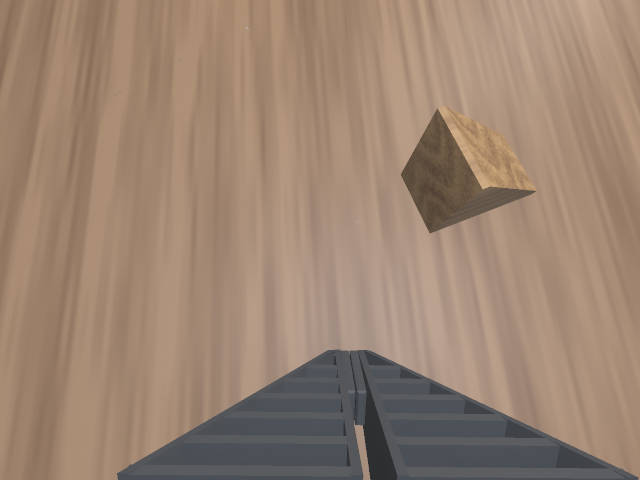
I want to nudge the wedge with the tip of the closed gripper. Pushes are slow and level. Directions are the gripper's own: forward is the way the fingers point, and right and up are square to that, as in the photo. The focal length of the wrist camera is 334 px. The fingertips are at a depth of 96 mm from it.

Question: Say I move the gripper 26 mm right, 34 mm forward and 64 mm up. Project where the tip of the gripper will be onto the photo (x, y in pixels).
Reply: [421, 142]

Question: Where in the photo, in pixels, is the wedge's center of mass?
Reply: [467, 173]

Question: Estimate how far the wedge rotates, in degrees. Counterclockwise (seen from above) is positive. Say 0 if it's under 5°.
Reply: -24
